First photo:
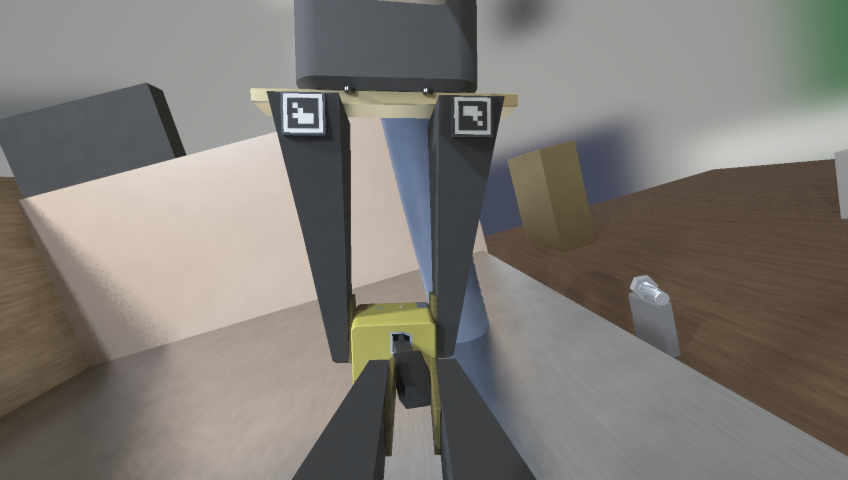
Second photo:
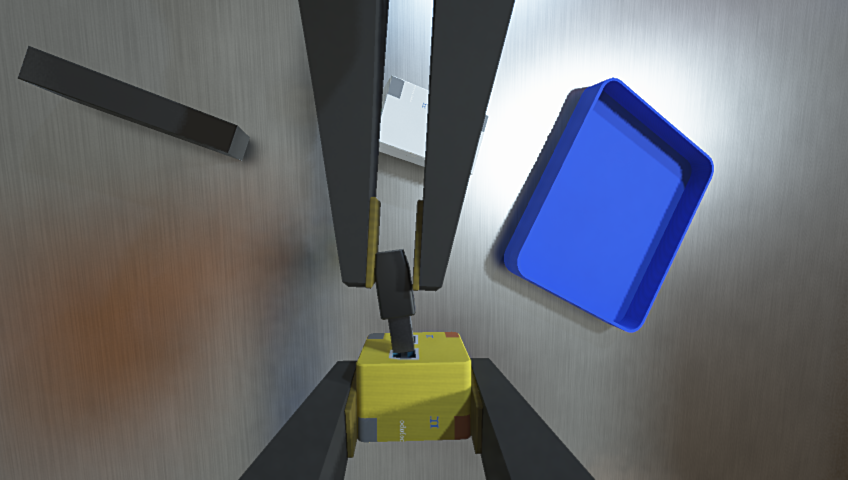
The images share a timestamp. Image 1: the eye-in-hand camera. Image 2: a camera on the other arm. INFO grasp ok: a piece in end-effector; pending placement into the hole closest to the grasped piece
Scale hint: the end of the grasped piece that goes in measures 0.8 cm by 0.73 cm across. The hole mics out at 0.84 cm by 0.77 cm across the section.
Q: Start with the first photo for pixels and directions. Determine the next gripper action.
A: Swing the piece's back end 8 deg left, pivoting on its leading end. Move the piece 2 mm toward the camera. Then guide it straight in.
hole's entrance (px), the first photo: (401, 342)
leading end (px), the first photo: (401, 348)
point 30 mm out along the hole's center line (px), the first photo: (404, 384)
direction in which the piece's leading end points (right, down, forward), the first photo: [-0.23, -0.20, 0.95]
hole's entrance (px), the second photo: (404, 353)
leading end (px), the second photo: (403, 348)
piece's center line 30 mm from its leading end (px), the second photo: (391, 261)
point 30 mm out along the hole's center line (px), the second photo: (403, 263)
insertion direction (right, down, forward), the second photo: [0.01, 1.00, 0.03]
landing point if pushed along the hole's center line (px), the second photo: (404, 351)
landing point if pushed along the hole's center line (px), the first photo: (401, 347)

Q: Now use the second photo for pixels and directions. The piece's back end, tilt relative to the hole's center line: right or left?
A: left

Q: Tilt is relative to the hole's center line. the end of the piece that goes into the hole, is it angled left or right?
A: right
